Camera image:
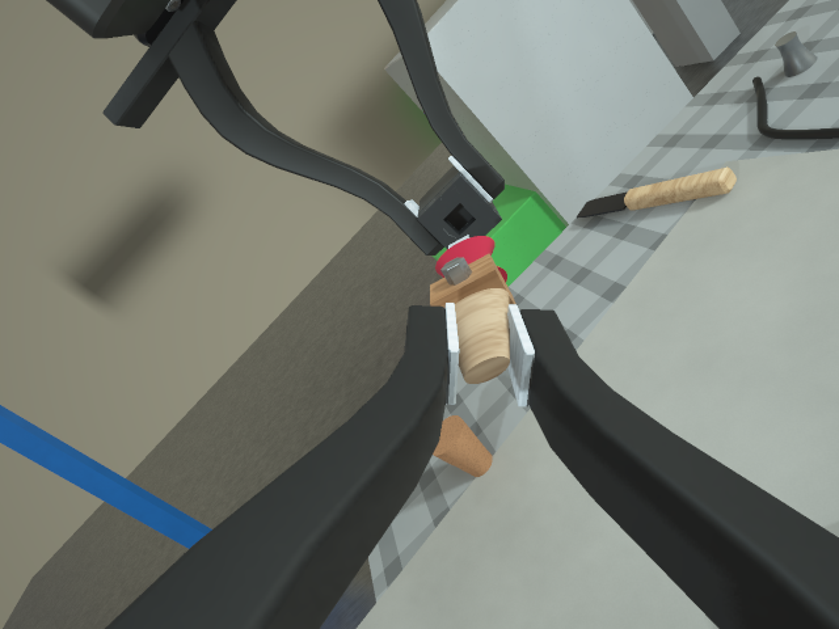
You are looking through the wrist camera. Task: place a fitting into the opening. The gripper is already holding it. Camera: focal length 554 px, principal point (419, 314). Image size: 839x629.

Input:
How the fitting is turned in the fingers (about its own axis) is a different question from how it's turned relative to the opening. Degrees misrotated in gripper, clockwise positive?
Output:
-32°
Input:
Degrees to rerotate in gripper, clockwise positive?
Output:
+32°
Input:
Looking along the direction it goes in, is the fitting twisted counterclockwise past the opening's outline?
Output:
No.
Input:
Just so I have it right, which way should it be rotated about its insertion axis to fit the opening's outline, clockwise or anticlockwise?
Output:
Anticlockwise
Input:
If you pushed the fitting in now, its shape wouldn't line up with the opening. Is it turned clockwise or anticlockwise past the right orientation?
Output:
It's turned clockwise past it.
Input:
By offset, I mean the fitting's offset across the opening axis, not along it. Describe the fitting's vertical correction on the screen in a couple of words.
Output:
Move it up
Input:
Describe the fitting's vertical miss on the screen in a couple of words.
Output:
Too far down
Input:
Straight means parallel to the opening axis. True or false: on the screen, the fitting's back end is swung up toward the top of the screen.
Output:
False
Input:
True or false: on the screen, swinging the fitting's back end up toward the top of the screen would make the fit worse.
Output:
False
